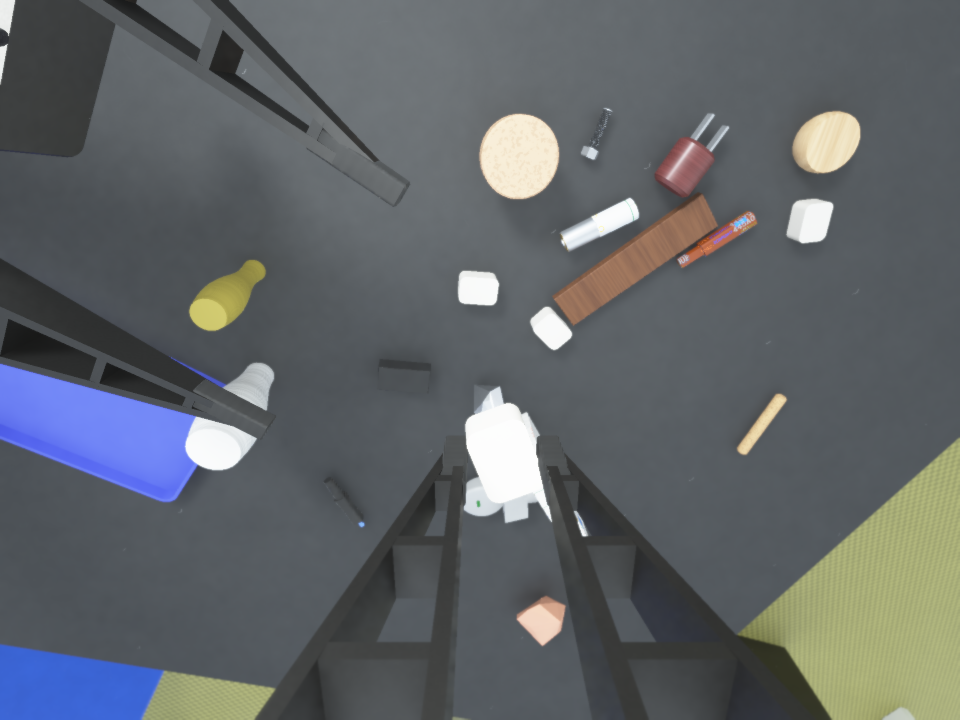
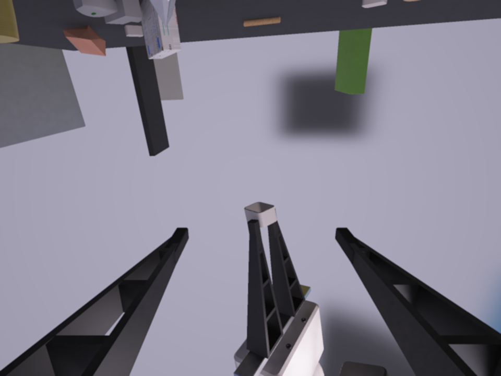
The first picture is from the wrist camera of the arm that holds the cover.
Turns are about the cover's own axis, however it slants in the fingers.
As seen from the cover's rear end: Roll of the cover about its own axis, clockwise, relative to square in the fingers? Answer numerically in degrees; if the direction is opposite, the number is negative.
-20
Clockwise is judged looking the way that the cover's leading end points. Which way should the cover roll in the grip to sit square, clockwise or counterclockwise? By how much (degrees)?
clockwise, 20°
